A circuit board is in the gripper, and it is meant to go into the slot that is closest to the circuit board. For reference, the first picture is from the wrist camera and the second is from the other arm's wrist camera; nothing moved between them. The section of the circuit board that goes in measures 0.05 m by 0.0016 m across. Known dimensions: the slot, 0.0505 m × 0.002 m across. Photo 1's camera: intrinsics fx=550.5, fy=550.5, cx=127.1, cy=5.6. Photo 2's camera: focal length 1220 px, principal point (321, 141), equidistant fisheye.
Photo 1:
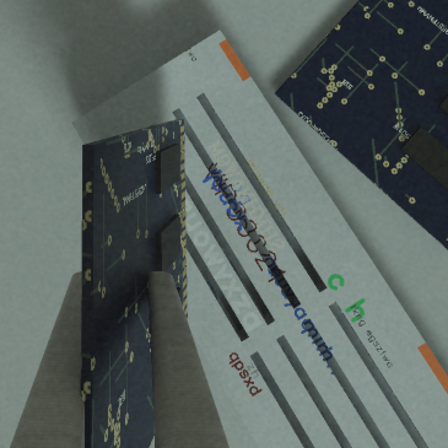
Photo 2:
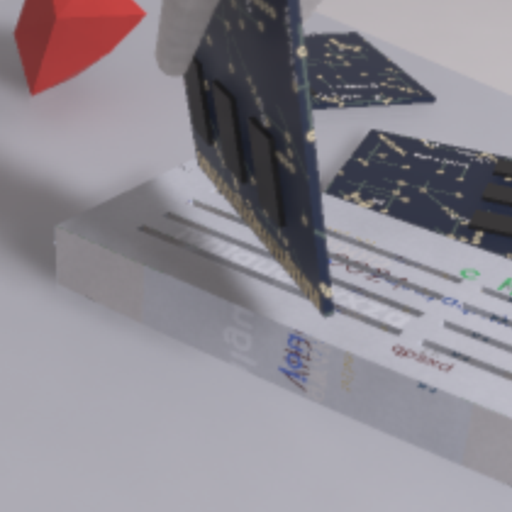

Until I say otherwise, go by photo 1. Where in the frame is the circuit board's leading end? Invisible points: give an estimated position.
(182, 235)
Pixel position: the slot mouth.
(184, 236)
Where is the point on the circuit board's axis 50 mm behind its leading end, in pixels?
(100, 332)
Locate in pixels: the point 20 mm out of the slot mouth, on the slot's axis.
(184, 261)
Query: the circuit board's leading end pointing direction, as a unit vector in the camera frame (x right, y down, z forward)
[0.31, 0.13, 0.94]
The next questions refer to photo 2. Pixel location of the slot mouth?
(262, 277)
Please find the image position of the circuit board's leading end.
(259, 233)
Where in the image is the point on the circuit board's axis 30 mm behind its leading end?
(234, 62)
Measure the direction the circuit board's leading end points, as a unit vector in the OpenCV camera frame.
[0.09, 0.86, 0.50]
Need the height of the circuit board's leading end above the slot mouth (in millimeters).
7.0 mm
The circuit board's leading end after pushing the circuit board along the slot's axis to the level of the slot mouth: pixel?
(256, 272)
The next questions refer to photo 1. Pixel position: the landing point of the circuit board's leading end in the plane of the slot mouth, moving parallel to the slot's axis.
(182, 228)
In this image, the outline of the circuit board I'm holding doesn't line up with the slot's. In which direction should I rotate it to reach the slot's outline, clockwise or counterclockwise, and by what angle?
Counterclockwise, 32°.
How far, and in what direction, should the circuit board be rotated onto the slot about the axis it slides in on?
32 degrees counterclockwise
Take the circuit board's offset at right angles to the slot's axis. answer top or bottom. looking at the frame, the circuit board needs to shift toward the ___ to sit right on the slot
bottom
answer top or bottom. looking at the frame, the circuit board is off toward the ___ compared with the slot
top
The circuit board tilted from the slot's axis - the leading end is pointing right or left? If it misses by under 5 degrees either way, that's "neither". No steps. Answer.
Right
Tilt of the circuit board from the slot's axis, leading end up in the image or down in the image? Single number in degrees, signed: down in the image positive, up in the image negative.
-2
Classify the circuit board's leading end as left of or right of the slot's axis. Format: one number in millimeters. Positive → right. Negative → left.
-0.3
